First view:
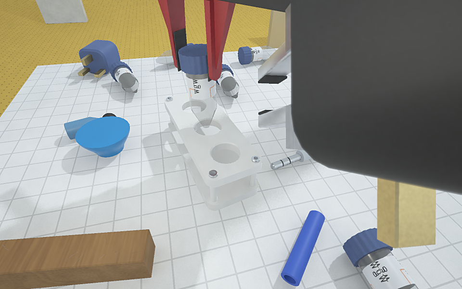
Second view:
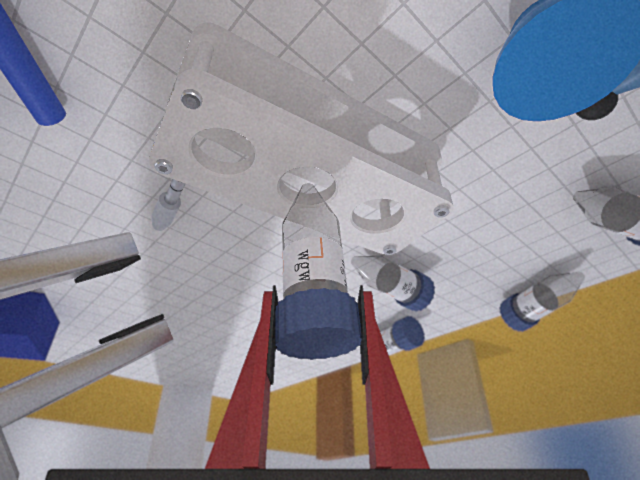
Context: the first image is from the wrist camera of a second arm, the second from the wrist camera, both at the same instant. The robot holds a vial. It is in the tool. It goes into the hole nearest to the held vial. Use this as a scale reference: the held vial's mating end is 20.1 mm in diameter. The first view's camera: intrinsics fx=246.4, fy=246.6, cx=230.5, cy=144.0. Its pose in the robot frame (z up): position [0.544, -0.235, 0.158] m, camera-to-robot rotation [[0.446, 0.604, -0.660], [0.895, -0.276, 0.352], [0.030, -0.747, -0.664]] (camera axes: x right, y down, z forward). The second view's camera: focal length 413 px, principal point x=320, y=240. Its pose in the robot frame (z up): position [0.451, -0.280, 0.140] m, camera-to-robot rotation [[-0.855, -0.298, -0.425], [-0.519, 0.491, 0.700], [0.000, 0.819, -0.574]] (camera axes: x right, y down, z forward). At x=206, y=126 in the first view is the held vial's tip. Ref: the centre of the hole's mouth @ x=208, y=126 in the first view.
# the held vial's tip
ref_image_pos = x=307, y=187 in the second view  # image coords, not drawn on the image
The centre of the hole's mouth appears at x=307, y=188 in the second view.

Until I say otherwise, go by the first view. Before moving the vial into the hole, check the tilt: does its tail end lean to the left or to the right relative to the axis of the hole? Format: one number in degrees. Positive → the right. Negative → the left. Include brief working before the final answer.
Leading end at x=206, y=126
50 mm back along its center line: x=199, y=66
If it were straight, that would be at x=203, y=67
The difference has a component of 4.2 px to the left
At about 1.48 px/mm, that's 4.2 / 1.48 = 2.8 mm
Its tail end leans asin(2.8 / 50) = 3° that way, so its leading end points to the right
=> -3

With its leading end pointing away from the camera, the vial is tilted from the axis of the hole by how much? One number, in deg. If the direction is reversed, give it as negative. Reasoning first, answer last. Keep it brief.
If it were straight, the vial would be seen about 53° from end-on
It's seen about 55° from end-on
Its tail end leans 55 - 53 = 2° further from the camera, so its leading end points nearer to the camera
=> -2

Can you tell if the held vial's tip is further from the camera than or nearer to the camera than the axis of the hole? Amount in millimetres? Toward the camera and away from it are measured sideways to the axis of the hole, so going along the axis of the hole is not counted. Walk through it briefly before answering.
The first view: leading end at x=206, y=126, hole at x=208, y=126
The second view: leading end at x=307, y=187, hole at x=307, y=188
Let g be the gap along the axis, d the offset away from the first view's camera, and s the offset to the right in the first view
s ≈ -1.4 mm
In the first view it looks 0.2 mm out along the axis: 0.79 g + 0.61 d = 0.2
In the second view it looks 0.1 mm across the axis (right is positive): 0.64 d - 0.76 s = 0.1
Solving: g = 1.4 mm, d = -1.5 mm
=> 1.5 mm nearer

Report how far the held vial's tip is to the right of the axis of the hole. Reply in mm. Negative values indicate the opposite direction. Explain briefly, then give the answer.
Leading end at x=206, y=126, hole at x=208, y=126
Gap along the axis ≈ 1.5 mm
Pushed straight in, it lands at x=206, y=127
Its miss has a component of 1.8 px to the left
Scale that way ≈ 1.23 px/mm
Offset = 1.8 / 1.23 = 1.5 mm
=> -1.5

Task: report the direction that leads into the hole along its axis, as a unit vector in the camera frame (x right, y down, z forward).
[-0.03, 0.75, 0.66]

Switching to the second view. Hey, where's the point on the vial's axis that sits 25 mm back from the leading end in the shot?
x=311, y=242

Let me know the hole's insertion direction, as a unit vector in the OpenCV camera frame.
[0.00, -0.82, 0.57]

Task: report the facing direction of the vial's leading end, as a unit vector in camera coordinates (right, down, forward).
[-0.07, -0.82, 0.57]

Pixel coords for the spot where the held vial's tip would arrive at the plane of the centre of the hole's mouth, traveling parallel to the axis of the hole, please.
x=307, y=184

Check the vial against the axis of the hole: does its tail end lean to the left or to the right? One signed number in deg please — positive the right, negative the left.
4

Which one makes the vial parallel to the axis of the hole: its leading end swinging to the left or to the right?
Right
